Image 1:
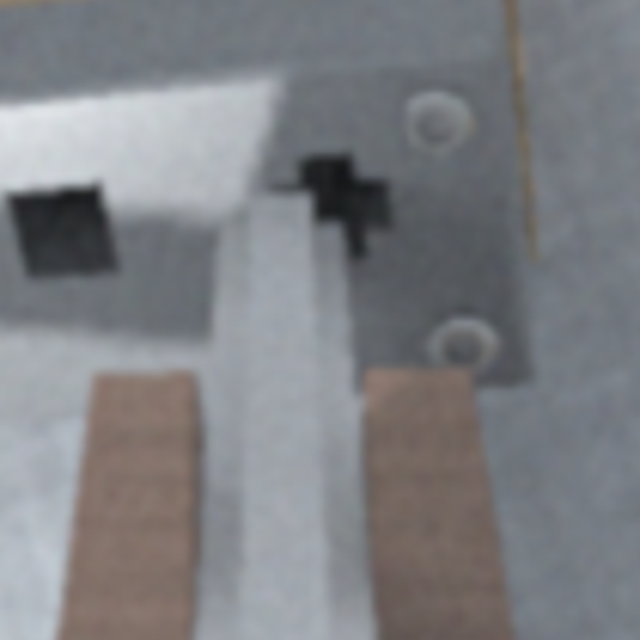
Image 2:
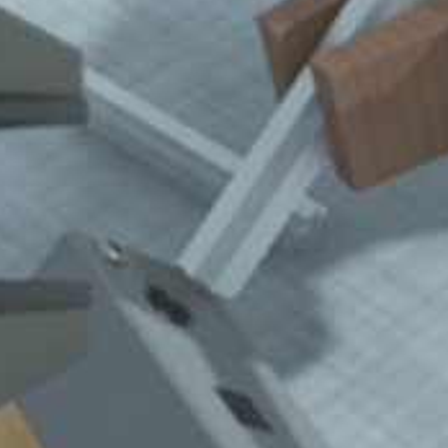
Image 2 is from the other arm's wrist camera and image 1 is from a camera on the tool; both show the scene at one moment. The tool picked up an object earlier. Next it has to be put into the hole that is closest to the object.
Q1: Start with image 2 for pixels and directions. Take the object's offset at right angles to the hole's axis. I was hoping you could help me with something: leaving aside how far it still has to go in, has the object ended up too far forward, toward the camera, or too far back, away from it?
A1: forward
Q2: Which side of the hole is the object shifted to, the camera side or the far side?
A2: The camera side, 2.7 mm.
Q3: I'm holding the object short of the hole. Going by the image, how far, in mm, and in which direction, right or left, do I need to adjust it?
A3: 2.1 mm, left
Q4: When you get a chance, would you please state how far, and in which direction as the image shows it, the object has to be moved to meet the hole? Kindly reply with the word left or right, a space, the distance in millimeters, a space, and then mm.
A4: left 2.1 mm
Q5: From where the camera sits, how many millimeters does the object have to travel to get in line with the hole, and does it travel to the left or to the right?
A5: 2.1 mm, to the left
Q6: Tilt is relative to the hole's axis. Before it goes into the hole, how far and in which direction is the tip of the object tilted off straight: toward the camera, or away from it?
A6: 5° toward the camera
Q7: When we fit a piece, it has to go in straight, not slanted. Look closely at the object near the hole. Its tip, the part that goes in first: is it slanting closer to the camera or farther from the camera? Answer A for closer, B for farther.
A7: A
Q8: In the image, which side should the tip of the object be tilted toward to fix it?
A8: Left
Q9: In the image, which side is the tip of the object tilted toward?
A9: Right
